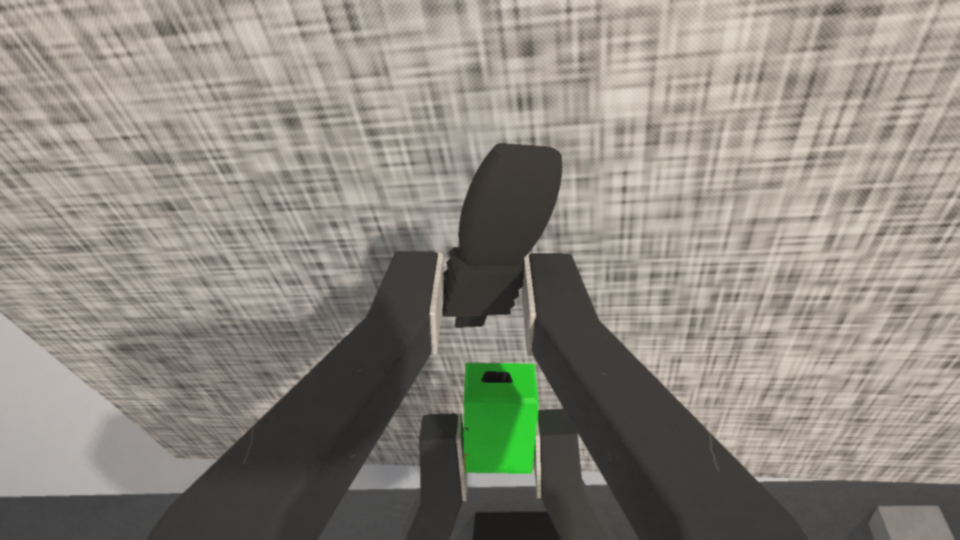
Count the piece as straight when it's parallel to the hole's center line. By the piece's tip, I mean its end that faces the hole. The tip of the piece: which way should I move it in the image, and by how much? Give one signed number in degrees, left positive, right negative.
-13.3°
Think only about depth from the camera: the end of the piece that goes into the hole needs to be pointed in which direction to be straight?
Toward the camera
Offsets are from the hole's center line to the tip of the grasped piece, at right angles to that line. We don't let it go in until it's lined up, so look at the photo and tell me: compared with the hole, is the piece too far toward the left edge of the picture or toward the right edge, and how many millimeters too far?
Toward the left edge, 7.3 mm
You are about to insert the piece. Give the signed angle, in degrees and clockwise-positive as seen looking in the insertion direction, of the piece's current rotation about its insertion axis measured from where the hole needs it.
-15.9°
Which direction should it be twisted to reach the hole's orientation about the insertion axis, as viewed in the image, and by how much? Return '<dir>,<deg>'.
clockwise,15.9
